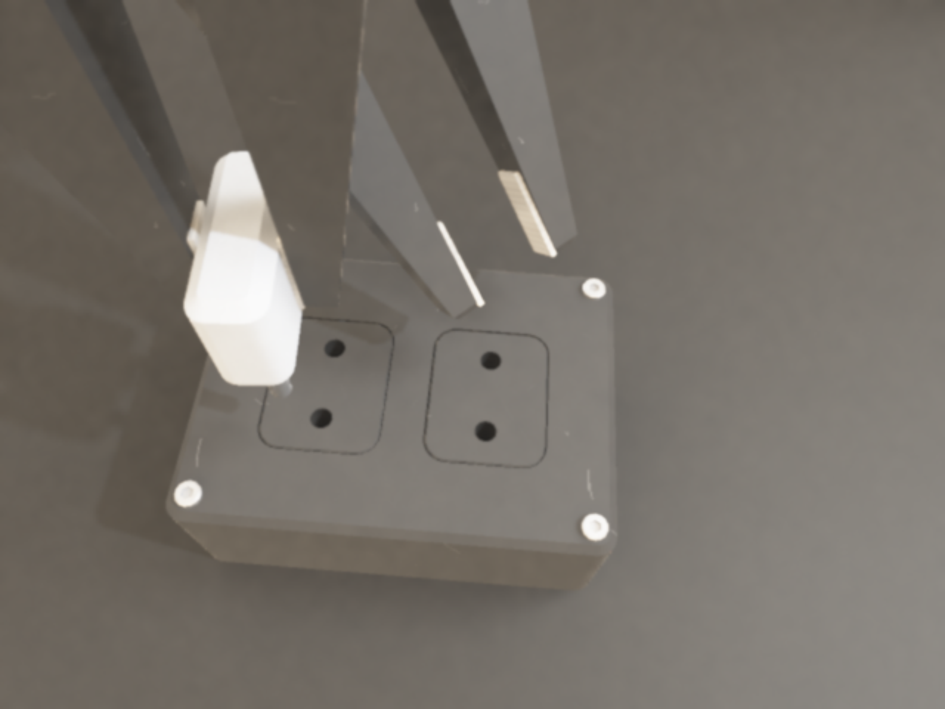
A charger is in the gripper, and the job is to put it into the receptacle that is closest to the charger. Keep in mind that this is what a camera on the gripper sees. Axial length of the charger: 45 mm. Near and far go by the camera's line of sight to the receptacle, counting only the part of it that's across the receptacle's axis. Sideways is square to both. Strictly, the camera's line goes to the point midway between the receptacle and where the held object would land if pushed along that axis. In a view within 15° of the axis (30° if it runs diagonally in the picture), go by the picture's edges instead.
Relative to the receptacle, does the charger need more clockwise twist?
Yes.
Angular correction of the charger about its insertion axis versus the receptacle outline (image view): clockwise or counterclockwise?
clockwise
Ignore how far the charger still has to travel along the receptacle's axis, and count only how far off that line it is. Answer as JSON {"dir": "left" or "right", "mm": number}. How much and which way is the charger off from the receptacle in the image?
{"dir": "left", "mm": 6.5}
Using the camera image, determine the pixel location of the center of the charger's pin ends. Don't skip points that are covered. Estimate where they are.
[287, 351]
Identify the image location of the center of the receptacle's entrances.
[328, 382]
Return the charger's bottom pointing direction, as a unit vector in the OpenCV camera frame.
[-0.03, 0.49, 0.87]
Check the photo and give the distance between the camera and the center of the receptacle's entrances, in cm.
18.5 cm
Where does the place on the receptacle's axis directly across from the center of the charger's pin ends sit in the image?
[316, 345]
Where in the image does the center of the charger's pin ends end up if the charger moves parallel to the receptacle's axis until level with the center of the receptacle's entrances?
[301, 387]
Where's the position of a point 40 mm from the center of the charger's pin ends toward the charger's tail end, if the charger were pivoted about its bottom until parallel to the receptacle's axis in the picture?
[243, 238]
